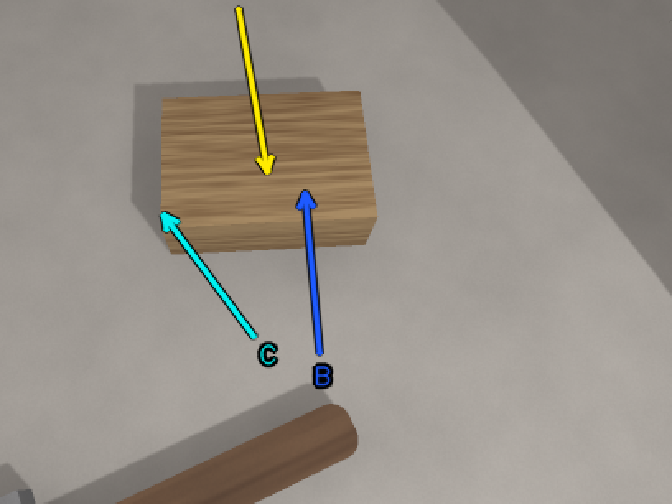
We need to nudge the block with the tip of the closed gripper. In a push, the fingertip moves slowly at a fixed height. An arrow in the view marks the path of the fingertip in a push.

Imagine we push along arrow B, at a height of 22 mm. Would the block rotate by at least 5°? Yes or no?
Yes
